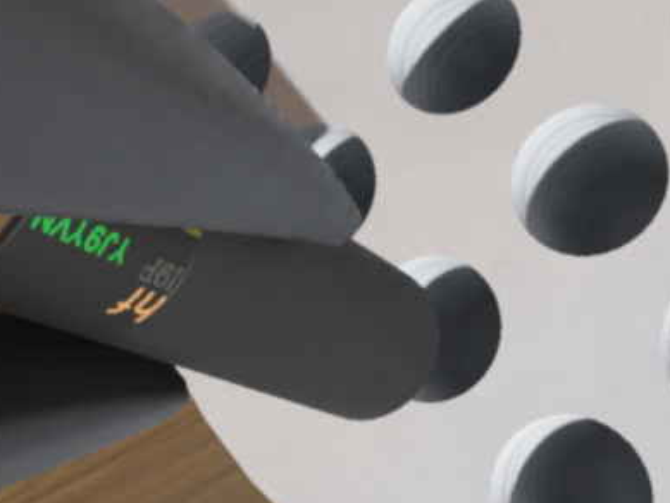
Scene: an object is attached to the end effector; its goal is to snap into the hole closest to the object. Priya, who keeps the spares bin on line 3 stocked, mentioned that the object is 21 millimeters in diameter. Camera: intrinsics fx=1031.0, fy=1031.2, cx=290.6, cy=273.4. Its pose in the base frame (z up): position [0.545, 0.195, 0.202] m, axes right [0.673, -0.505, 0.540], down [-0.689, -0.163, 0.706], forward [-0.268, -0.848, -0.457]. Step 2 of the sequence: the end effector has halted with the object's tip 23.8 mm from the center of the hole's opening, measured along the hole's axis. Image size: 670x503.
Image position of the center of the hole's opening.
[430, 328]
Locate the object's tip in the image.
[366, 341]
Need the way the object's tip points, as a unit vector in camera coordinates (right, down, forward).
[0.51, 0.26, 0.82]
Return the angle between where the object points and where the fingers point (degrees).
18°
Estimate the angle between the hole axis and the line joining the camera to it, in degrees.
24°
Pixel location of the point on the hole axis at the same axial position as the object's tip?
[360, 307]
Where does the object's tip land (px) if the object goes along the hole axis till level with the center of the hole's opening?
[435, 358]
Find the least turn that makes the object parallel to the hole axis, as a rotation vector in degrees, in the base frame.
[5, 0, 3]
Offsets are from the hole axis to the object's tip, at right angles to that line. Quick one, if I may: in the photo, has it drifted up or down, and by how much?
Down, 4.2 mm
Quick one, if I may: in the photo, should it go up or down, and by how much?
Up, 4.2 mm
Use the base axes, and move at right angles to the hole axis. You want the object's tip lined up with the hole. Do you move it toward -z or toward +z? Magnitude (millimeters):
-z, 4.1 mm
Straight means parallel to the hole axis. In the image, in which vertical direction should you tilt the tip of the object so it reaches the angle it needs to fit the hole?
Up
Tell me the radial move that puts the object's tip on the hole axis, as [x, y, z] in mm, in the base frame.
[2.3, 0.0, -4.1]
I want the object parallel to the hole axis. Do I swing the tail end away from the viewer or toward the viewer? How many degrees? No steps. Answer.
toward, 2°
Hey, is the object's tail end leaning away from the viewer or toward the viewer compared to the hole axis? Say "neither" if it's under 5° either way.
neither
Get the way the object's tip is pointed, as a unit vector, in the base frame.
[-0.06, -0.99, 0.08]
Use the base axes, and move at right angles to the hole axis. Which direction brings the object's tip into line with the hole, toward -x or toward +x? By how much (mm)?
+x, 2.3 mm
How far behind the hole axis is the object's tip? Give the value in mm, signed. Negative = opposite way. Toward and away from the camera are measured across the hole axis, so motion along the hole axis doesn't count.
-2.2
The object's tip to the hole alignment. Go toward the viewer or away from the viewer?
away
